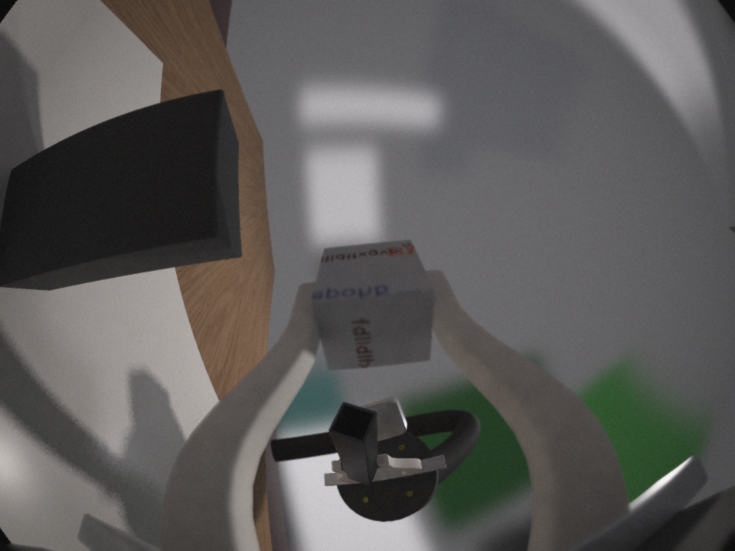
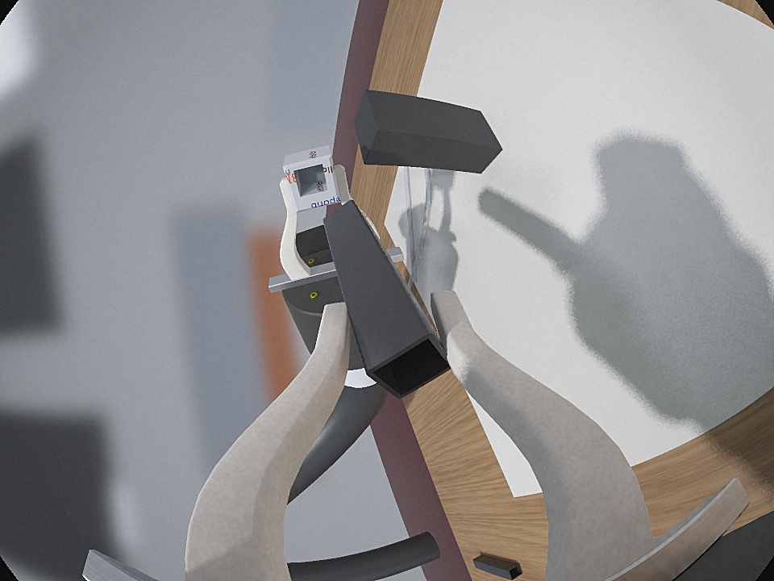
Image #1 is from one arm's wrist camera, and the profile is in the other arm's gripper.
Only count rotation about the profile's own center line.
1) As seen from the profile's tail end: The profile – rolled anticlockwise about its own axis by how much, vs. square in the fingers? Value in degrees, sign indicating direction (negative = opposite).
+24
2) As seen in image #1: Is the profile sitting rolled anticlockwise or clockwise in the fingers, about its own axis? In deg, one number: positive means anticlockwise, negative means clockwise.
-24
